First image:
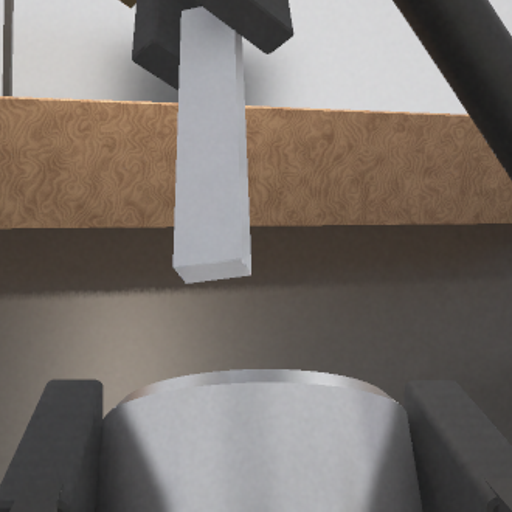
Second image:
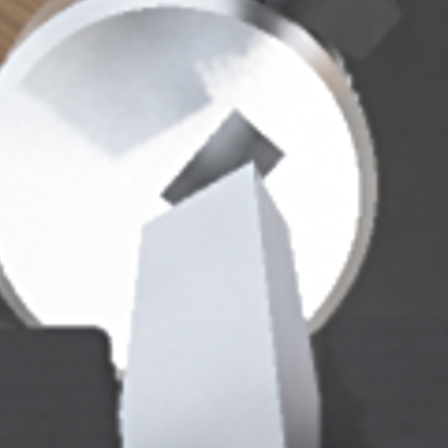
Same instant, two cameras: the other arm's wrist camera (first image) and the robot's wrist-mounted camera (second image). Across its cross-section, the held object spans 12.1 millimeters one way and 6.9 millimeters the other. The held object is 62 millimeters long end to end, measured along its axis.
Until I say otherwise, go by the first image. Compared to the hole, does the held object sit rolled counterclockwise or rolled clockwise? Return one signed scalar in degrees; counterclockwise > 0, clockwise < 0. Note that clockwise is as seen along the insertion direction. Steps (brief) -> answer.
Across its tip, its midline runs from (179, 276) to (246, 267)
Matched to the hole, that would run from (177, 271) to (247, 272)
So it's rolled about 19° clockwise
=> -19

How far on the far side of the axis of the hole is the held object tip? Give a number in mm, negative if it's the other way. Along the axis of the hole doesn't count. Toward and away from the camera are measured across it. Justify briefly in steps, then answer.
The first image: tip at (212, 272), hole at (219, 414)
The second image: tip at (215, 224), hole at (222, 175)
Let g be the gap along the axis, d the offset away from the first image's camera, and s the offset to the right in the first image
s ≈ -0.9 mm
In the first image it looks 22.7 mm out along the axis: 0.97 g - 0.23 d = 22.7
In the second image it looks 4.4 mm out along the axis: 0.29 g + 0.69 d + 0.66 s = 4.4
Solving: g = 22.8 mm, d = -2.4 mm
=> -2.4

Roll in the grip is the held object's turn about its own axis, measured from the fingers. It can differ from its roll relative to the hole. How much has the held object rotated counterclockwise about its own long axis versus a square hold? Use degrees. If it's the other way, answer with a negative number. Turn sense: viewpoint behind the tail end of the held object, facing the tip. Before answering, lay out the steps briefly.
Across its tip, its midline runs from (179, 276) to (246, 267)
Square in the fingers, that would run from (189, 282) to (237, 260)
So it's rolled about 30° counterclockwise
=> 30

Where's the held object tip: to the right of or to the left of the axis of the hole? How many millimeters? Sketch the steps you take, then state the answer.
Tip at (212, 272), hole at (219, 414)
Gap along the axis ≈ 22.8 mm
Pushed straight in, it lands at (213, 411)
Its miss has a component of 5.8 px left
Scale that way ≈ 6.52 px/mm
Offset = 5.8 / 6.52 = 0.9 mm
=> 0.9 mm left
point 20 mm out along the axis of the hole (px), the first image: (218, 292)
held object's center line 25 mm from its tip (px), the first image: (212, 152)
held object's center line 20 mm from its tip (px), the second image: (217, 303)
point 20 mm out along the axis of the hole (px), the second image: (225, 237)
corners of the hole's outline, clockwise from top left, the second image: (235, 109), (287, 154), (210, 241), (159, 196)
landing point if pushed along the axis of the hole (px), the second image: (213, 155)

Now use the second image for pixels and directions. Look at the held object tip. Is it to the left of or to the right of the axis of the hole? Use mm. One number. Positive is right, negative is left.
-0.9

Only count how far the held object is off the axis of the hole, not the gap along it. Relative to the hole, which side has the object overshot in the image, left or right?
Left
